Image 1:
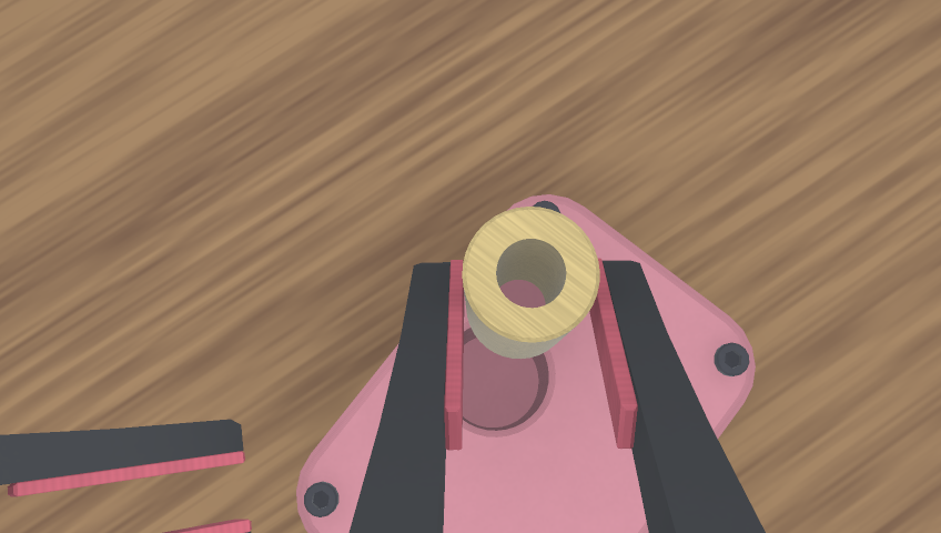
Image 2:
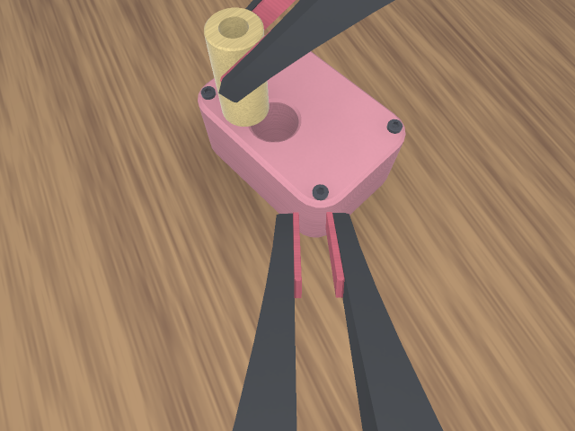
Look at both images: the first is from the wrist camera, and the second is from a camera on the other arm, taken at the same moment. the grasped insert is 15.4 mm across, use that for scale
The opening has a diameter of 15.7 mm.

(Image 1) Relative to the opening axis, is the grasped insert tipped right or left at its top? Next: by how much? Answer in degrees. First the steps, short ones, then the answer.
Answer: Bottom at (518,306)
30 mm back along its center line: (530,274)
If it were straight, that would be at (530,274)
The difference has a component of 0.2 px right
At about 8.91 px/mm, that's 0.2 / 8.91 = 0.0 mm
Its top leans asin(0.0 / 30) = 0° that way
So: 0°
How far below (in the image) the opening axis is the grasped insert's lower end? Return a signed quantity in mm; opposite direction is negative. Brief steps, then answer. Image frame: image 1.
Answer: Bottom at (518,306), opening at (494,375)
Gap along the axis ≈ 0.2 mm
Pushed straight in, it lands at (518,306)
Its miss has a component of 69.2 px up in the image
Scale that way ≈ 6.9 px/mm
Offset = 69.2 / 6.9 = 10.0 mm
So: -10.0
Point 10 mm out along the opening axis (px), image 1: (496,372)
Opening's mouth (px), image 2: (274,119)
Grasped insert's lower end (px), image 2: (245,107)
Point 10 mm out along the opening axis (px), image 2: (273,98)
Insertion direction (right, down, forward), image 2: [0.00, 0.41, 0.91]
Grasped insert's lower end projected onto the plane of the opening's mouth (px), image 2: (245,107)
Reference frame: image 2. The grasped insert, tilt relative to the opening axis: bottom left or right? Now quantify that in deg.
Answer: 0°
